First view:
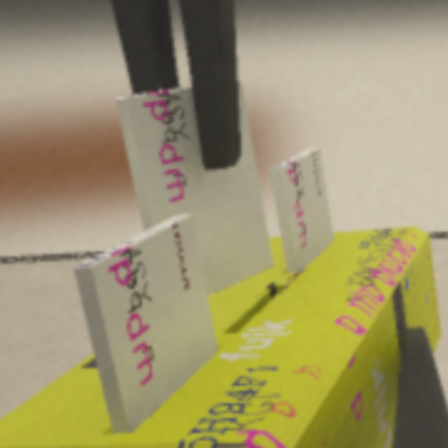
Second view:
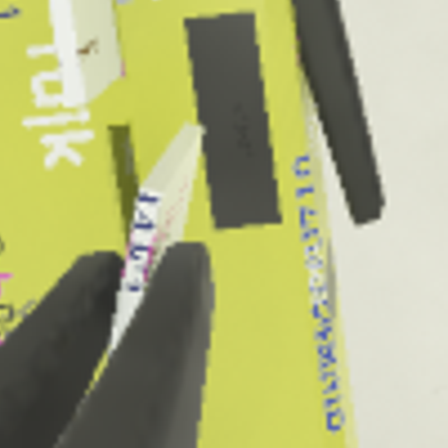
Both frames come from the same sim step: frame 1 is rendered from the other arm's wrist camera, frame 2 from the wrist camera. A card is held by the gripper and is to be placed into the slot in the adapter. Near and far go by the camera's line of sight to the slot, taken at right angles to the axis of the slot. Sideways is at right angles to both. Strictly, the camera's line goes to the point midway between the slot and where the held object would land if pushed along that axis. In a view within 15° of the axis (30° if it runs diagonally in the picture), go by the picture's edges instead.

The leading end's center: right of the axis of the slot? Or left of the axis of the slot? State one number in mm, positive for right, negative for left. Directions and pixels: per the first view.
-5.0
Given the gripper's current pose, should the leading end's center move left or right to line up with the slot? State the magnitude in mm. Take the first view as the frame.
Right, 5.0 mm
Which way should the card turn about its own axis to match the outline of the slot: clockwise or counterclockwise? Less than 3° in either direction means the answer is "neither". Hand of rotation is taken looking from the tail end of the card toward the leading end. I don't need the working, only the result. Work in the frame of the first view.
Counterclockwise
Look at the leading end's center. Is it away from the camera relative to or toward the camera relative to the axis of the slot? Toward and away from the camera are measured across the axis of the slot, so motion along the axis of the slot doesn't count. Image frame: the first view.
Away
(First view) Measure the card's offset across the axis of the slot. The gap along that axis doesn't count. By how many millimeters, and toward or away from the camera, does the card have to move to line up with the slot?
1.8 mm toward the camera.
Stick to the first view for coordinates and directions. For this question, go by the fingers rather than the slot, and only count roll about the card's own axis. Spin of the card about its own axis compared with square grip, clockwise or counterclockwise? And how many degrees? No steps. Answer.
Clockwise, 19°
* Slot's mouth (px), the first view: [256, 304]
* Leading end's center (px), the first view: [221, 288]
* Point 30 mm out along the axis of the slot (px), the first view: [223, 118]
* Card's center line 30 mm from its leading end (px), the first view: [185, 101]
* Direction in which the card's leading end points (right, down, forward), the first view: [0.12, 0.96, 0.25]
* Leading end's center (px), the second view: [174, 227]
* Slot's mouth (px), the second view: [133, 229]
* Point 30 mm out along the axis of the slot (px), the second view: [81, 311]
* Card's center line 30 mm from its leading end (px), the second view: [130, 310]
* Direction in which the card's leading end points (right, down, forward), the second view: [-0.02, -0.16, 0.99]
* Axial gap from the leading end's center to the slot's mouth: 3.3 mm
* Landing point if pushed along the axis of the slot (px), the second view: [178, 220]
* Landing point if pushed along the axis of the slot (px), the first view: [225, 307]
